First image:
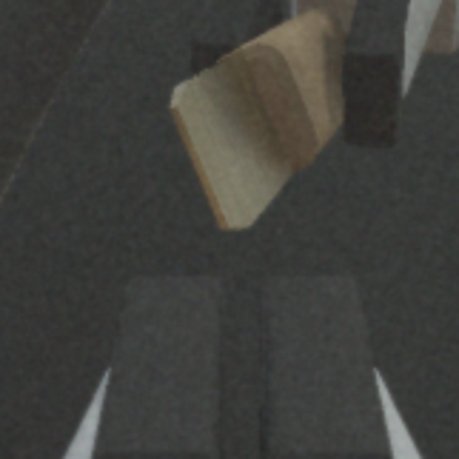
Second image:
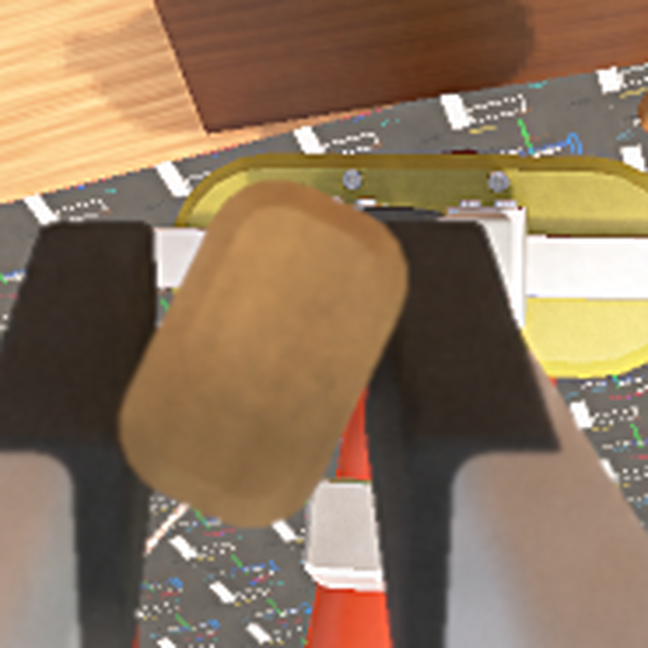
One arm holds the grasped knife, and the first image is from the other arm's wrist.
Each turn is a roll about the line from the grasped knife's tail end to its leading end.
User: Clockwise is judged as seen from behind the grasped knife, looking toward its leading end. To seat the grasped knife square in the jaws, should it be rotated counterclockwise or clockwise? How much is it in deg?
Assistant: 26 degrees counterclockwise

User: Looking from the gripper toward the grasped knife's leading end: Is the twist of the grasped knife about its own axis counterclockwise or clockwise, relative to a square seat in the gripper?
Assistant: clockwise

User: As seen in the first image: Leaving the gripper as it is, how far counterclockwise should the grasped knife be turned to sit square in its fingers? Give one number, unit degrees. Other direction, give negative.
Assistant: -26

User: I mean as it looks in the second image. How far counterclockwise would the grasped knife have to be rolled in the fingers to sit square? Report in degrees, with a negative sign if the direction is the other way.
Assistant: +26
